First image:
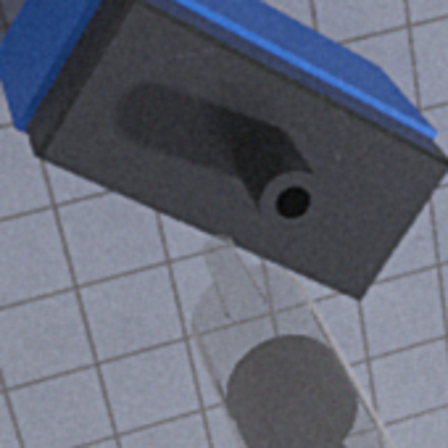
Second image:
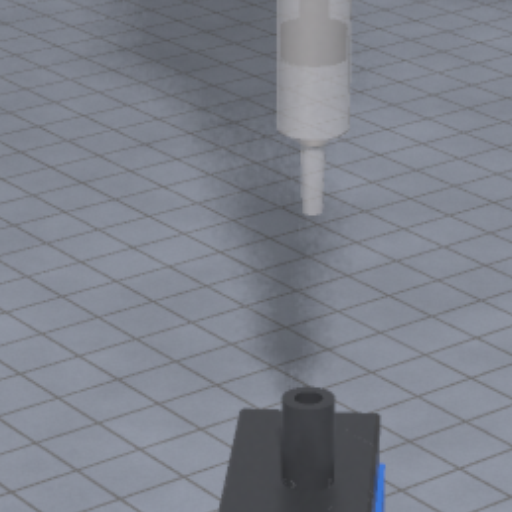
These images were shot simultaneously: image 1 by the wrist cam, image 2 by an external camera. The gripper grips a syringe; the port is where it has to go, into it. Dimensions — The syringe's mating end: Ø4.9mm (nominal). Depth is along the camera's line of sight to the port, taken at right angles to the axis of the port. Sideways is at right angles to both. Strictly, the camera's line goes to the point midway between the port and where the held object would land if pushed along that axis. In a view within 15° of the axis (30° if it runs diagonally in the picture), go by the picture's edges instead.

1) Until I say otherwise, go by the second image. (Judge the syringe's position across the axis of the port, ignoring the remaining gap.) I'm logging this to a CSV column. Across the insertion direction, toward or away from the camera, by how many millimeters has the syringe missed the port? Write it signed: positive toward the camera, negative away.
-21.0

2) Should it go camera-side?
Yes.

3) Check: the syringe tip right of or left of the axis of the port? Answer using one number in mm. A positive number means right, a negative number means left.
0.5
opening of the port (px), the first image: (293,202)
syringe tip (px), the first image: (217,248)
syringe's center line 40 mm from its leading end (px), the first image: (306,429)
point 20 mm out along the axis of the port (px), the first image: (332,266)
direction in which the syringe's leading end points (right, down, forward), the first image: [-0.34, -0.44, 0.83]
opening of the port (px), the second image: (308,398)
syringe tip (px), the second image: (312,211)
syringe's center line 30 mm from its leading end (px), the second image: (313,64)
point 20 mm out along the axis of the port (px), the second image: (309,301)
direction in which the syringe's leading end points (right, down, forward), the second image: [0.00, 0.93, 0.37]
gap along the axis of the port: 30.1 mm
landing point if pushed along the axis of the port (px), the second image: (311,352)
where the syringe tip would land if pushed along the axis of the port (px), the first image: (169,150)

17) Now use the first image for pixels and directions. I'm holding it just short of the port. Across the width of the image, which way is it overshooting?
To the left.

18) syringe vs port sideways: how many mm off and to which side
11.9 mm, left
